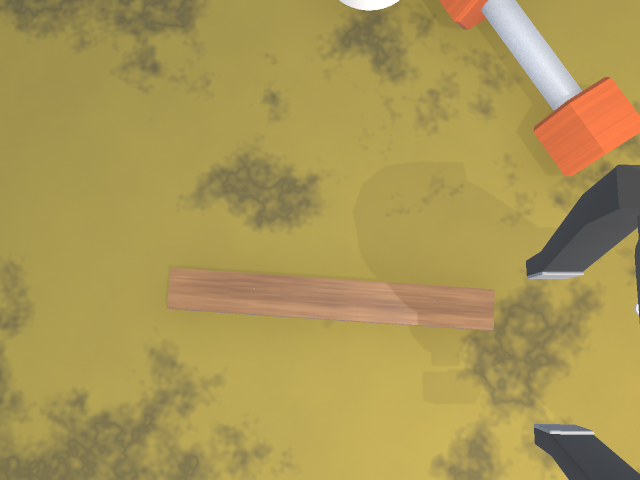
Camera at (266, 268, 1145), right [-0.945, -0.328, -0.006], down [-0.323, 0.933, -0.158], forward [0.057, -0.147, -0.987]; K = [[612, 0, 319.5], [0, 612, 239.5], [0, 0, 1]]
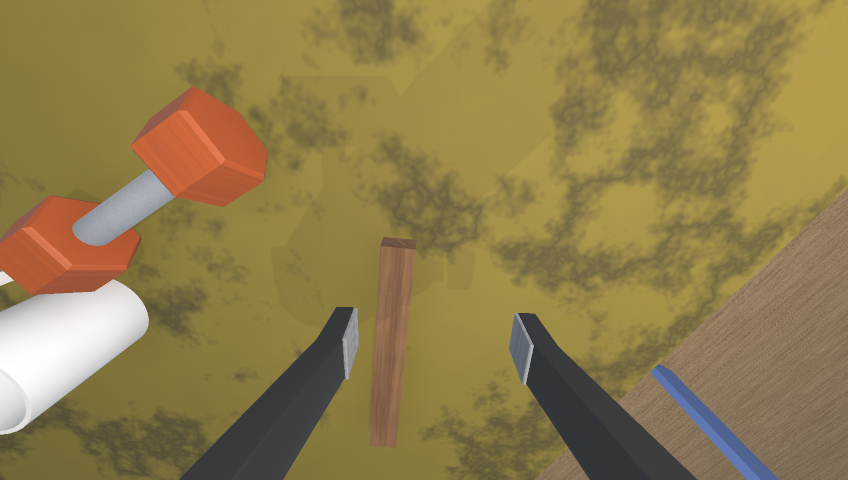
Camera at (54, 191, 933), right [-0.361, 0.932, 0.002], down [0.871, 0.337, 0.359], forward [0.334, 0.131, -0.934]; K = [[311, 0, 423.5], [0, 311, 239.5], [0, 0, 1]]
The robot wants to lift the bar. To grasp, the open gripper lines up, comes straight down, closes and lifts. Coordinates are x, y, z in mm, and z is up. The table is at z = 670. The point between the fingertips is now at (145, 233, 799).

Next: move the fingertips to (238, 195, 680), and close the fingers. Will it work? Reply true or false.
false

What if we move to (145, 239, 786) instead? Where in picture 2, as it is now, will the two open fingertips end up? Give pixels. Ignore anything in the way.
(373, 314) and (515, 319)

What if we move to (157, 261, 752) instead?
(406, 309) and (521, 313)

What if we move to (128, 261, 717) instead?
(421, 252) and (525, 256)

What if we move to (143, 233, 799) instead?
(359, 322) and (513, 327)

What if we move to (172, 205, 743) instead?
(323, 294) and (436, 298)

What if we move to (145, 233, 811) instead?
(353, 341) and (517, 346)

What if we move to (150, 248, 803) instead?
(380, 346) and (534, 351)

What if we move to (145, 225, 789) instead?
(347, 309) and (492, 314)
